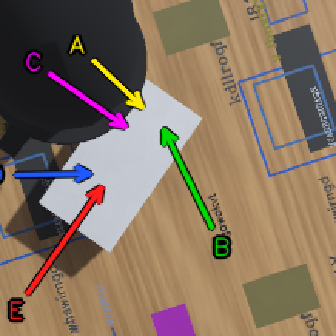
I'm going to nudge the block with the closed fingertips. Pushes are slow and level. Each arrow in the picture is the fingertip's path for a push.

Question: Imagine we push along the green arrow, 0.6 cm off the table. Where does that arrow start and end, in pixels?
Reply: From [211, 227] to [164, 130]

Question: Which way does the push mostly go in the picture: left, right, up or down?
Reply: up

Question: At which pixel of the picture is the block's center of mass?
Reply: [119, 159]

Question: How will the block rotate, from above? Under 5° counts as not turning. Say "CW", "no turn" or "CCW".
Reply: CCW
